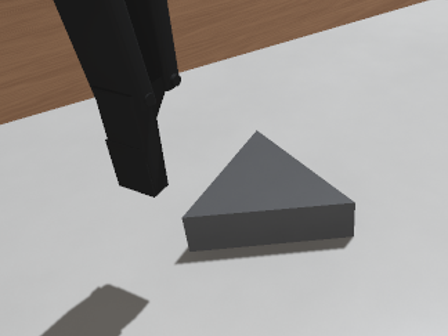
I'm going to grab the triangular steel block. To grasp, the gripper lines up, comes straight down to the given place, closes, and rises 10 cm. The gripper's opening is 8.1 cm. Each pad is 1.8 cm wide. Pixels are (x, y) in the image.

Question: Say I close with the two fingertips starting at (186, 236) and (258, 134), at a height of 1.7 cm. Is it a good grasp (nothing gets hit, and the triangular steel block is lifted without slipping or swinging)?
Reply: Yes
